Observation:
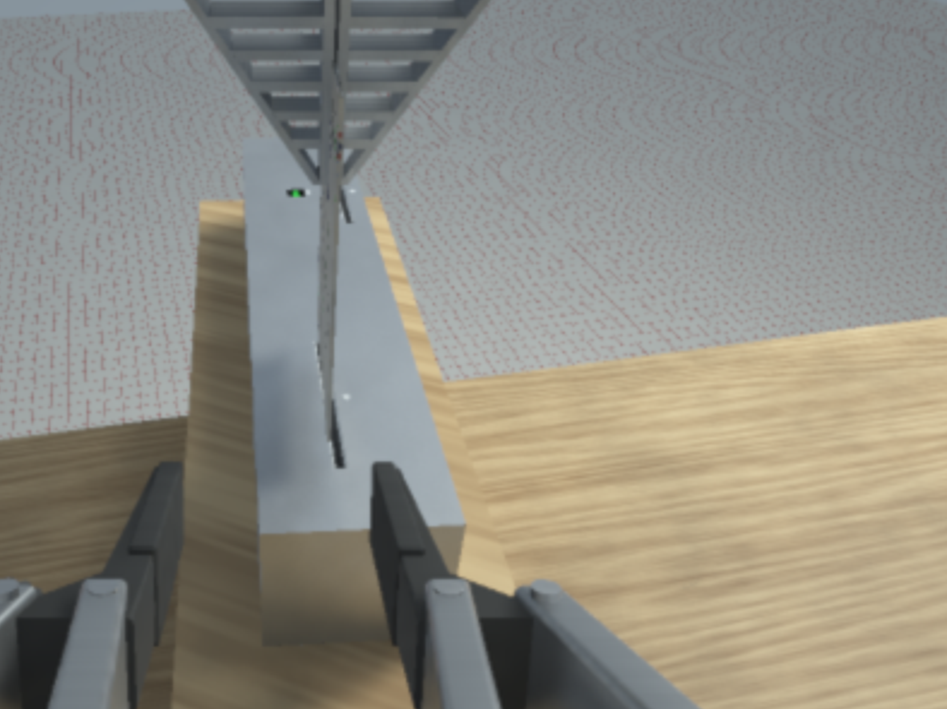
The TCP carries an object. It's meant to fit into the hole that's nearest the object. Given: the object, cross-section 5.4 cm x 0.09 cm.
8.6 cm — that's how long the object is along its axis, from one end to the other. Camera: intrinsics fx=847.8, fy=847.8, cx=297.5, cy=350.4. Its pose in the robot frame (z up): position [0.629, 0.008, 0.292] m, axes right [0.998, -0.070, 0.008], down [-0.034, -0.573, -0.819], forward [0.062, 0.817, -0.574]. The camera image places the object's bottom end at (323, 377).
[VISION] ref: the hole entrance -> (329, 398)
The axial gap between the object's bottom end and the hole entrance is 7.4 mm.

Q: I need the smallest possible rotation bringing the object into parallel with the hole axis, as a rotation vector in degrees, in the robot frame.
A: [0, 0, 0]

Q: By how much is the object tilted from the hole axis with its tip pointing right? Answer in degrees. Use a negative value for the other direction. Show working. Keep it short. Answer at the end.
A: Tip at (323, 377)
50 mm back along its center line: (328, 208)
If it were straight, that would be at (328, 208)
The difference has a component of 0.0 px left
At about 4.2 px/mm, that's 0.0 / 4.2 = 0.0 mm
Its back end leans asin(0.0 / 50) = 0° that way
Answer: 0

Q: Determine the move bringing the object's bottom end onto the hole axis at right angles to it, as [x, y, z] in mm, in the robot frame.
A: [1.8, -0.2, 0.0]

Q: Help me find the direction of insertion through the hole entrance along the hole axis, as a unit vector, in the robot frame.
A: [0.00, 0.00, -1.00]
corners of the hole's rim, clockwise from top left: (316, 342), (324, 341), (345, 467), (335, 467)
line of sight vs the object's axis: 53°
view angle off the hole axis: 52°
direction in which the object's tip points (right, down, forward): [-0.01, 0.82, 0.57]
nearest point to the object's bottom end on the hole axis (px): (330, 377)
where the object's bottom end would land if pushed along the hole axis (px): (322, 398)
